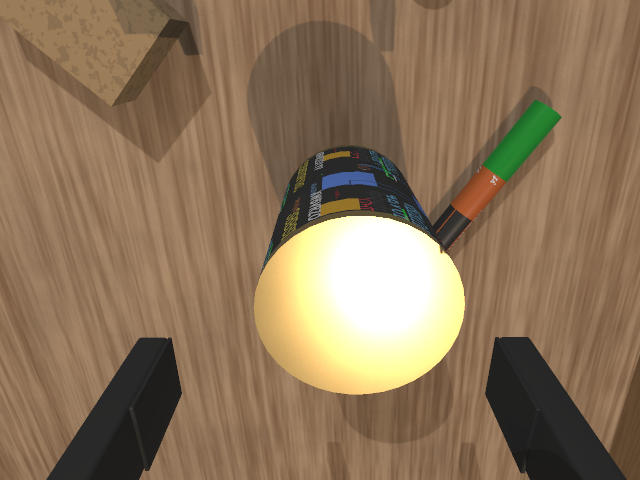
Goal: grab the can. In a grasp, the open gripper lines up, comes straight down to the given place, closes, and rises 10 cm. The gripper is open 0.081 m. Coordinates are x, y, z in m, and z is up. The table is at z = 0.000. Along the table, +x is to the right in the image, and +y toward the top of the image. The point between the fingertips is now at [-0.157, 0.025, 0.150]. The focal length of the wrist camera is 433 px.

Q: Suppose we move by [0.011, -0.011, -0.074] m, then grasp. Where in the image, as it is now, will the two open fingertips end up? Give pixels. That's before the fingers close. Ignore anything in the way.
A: [262, 271] and [453, 270]

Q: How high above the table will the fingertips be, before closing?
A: 0.076 m

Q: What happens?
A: It's held firmly, and lifts cleanly.

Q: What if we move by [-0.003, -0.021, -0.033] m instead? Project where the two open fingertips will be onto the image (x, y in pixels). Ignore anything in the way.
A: [208, 349] and [440, 349]

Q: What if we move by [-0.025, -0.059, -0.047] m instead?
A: [173, 402] and [368, 402]

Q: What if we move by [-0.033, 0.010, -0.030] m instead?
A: [98, 277] and [354, 275]

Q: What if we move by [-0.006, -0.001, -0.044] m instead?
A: [201, 286] and [430, 285]

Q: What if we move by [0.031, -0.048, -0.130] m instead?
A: [314, 282] and [455, 281]

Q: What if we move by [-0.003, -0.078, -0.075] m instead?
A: [241, 389] and [406, 389]

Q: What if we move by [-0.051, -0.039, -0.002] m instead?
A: [29, 462] and [294, 463]

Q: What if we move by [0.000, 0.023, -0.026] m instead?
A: [194, 246] and [472, 244]
